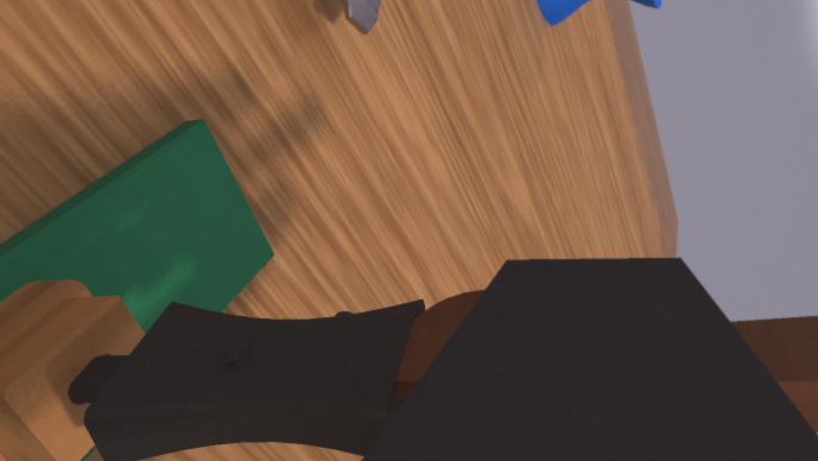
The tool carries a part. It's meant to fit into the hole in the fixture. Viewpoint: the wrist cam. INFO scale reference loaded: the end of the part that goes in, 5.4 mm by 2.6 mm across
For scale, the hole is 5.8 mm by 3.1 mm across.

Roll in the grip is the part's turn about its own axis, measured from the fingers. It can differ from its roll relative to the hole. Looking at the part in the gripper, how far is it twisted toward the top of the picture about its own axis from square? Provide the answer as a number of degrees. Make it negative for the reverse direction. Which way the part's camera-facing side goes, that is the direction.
0
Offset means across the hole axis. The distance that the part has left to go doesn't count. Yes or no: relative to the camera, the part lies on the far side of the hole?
No
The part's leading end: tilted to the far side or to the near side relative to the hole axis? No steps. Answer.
near side
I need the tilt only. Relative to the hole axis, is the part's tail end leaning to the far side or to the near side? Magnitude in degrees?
far side, 15°
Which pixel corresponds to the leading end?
(87, 379)
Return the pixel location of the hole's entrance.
(93, 378)
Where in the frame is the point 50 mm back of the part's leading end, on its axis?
(575, 374)
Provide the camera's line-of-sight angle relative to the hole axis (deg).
39°
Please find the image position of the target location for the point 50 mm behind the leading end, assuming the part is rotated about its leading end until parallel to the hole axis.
(548, 377)
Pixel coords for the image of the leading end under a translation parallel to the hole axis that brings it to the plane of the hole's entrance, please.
(81, 379)
